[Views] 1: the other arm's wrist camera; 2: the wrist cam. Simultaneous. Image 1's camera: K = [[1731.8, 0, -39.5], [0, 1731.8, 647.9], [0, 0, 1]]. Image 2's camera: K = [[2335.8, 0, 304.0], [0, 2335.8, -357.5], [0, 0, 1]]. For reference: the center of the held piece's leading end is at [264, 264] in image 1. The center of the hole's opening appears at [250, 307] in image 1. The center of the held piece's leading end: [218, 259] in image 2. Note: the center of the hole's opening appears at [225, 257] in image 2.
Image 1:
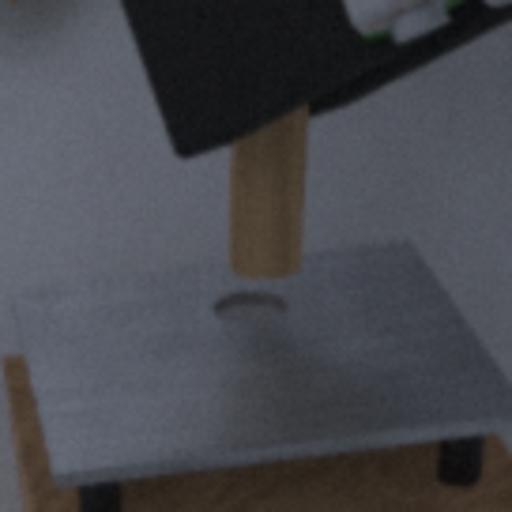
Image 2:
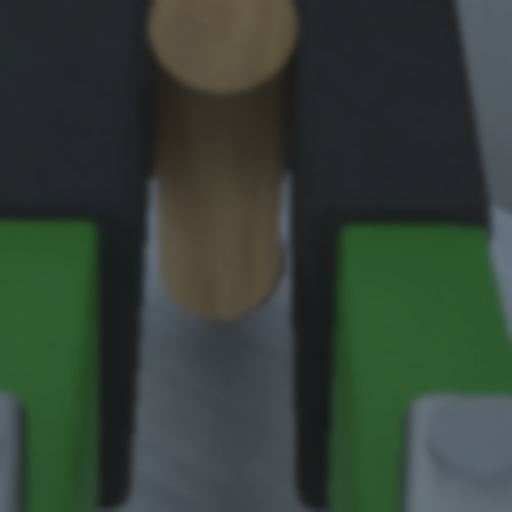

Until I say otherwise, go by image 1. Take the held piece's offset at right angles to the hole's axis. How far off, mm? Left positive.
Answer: -2 mm
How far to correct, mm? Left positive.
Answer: 2 mm
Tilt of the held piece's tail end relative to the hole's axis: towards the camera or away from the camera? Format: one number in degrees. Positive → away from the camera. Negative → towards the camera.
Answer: 2
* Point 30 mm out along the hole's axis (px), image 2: [212, 84]
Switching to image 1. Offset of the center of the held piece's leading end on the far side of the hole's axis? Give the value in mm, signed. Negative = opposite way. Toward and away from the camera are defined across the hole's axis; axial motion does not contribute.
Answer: -2
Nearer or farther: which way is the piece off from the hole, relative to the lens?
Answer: Nearer
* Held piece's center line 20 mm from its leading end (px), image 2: [220, 140]
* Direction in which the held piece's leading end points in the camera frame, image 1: [0.07, 0.81, 0.58]
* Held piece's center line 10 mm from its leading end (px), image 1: [267, 184]
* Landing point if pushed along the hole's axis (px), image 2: [221, 294]
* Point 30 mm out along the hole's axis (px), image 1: [252, 68]
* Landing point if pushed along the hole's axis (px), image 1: [264, 315]
